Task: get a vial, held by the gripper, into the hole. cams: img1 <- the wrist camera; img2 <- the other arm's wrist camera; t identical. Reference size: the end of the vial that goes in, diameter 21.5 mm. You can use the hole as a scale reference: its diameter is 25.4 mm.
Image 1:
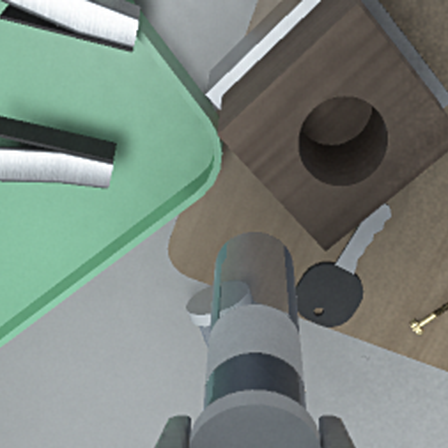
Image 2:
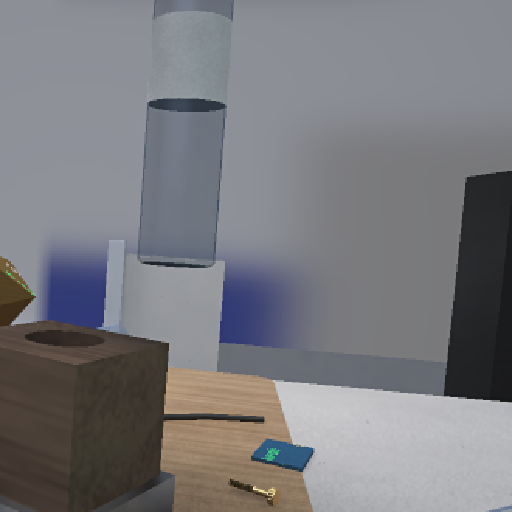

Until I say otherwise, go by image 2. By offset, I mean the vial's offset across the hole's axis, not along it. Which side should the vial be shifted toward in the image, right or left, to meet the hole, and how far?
Left, 31.1 mm
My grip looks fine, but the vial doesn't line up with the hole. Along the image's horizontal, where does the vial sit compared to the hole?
To the right of it.
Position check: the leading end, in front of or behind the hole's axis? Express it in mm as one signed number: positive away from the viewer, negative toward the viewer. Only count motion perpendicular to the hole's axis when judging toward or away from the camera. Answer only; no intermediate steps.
-18.4
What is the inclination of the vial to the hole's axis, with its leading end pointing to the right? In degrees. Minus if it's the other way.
0
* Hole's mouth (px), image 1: (342, 142)
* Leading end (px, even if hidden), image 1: (254, 267)
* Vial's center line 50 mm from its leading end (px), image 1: (254, 358)
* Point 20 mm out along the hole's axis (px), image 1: (349, 165)
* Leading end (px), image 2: (175, 264)
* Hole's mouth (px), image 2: (64, 338)
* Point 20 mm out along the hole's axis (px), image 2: (68, 274)
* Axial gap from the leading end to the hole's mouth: 26.6 mm
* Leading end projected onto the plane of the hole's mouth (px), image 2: (168, 358)
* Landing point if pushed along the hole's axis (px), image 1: (254, 230)
